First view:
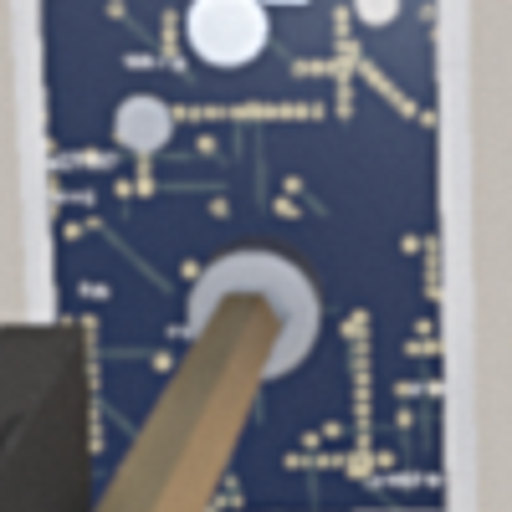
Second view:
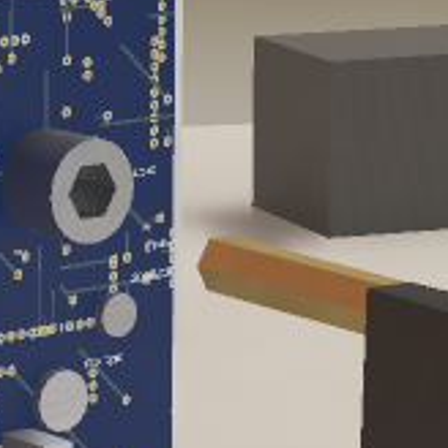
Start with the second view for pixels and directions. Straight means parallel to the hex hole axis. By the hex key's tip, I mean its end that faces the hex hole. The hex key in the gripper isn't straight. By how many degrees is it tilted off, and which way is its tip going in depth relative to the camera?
2°, tip toward the camera
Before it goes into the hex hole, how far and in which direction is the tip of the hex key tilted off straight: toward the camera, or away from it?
2° toward the camera
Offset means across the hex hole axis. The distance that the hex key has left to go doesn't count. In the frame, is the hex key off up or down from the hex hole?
down
